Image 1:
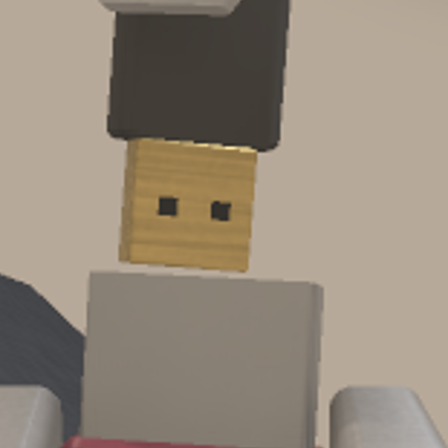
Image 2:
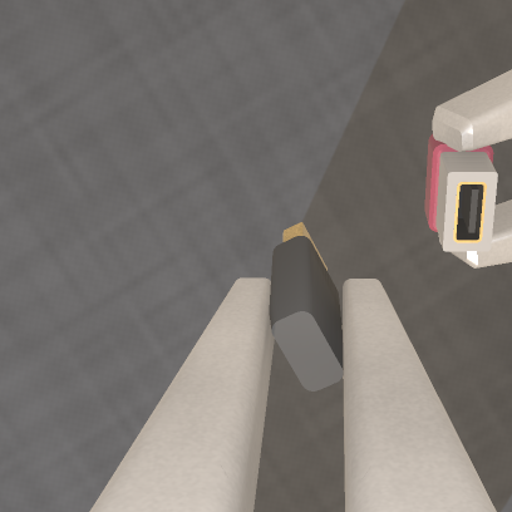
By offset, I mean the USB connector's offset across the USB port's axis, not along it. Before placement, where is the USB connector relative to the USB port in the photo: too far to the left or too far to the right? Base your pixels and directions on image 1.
It's too far to the left.
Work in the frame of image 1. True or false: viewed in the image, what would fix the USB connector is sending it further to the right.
True
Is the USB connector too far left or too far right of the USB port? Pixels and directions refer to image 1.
left
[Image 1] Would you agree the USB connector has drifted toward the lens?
No
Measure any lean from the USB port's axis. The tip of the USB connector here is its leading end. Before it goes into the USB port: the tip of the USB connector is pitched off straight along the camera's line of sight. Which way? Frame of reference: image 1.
Away from the lens
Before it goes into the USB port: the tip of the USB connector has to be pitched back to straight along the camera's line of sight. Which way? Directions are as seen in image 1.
Toward the lens
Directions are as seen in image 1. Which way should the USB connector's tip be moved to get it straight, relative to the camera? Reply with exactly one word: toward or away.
toward
